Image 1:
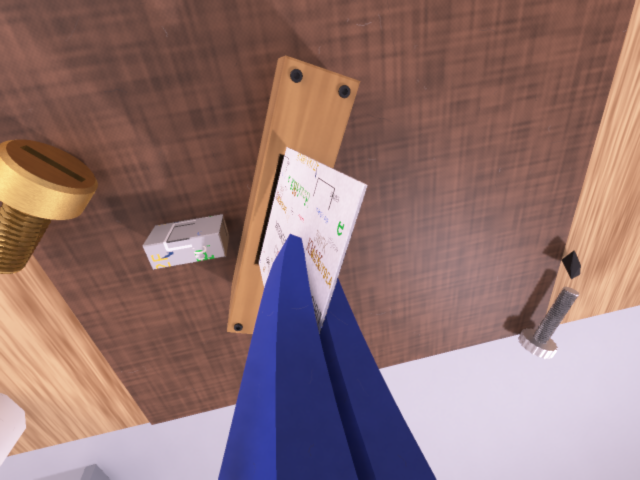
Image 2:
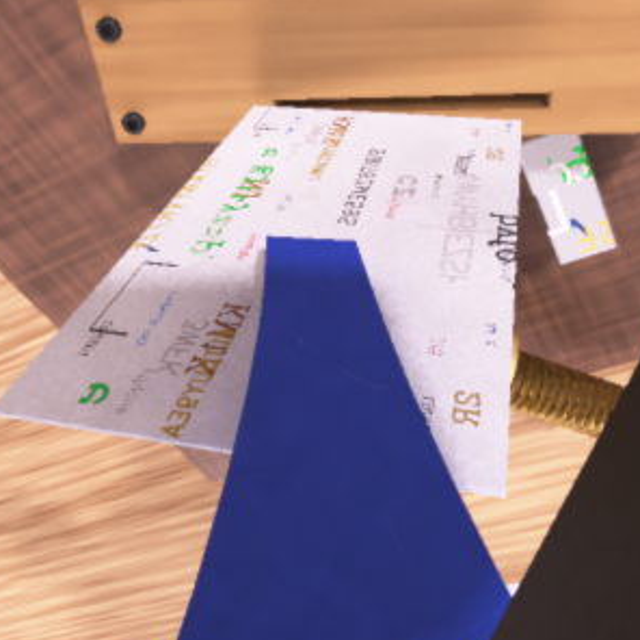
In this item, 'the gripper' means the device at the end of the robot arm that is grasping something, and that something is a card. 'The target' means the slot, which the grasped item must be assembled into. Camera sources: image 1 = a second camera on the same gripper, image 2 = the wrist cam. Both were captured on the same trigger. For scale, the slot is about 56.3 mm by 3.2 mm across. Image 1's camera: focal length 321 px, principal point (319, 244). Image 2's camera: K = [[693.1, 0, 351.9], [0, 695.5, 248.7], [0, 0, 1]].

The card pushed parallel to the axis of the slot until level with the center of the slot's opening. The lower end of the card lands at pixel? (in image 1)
(272, 204)
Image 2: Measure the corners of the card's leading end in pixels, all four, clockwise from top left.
(261, 105), (514, 120), (513, 124), (261, 109)
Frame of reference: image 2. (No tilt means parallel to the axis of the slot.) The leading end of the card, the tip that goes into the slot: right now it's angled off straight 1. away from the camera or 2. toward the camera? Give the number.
1
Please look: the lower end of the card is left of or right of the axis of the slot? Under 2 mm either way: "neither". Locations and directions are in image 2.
Left
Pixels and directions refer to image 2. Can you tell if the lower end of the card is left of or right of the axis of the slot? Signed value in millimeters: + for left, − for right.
5.2
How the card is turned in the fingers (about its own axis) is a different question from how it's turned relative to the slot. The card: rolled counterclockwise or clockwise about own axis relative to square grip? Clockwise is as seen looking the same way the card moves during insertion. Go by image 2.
Counterclockwise
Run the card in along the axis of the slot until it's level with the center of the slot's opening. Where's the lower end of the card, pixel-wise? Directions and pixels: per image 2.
(383, 104)
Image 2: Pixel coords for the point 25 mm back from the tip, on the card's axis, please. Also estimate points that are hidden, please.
(356, 171)
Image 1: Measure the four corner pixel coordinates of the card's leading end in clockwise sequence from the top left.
(285, 150), (287, 150), (261, 260), (259, 259)
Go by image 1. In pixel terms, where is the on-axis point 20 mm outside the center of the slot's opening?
(271, 233)
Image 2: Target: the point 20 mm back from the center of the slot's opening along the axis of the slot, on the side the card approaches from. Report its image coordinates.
(409, 151)
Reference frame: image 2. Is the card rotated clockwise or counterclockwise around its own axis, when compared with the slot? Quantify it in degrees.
Clockwise, 1 degree
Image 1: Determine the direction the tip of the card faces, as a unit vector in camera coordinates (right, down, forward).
[-0.25, -0.35, 0.90]
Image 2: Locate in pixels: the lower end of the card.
(383, 114)
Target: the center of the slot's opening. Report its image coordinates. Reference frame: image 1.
(269, 214)
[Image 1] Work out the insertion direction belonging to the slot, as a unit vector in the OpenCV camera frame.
[-0.17, -0.48, 0.86]
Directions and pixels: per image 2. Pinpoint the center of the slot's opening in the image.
(409, 104)
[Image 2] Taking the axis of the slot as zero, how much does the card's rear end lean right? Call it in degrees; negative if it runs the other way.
-8
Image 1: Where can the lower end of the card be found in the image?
(272, 208)
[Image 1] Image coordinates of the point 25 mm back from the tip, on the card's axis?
(281, 224)
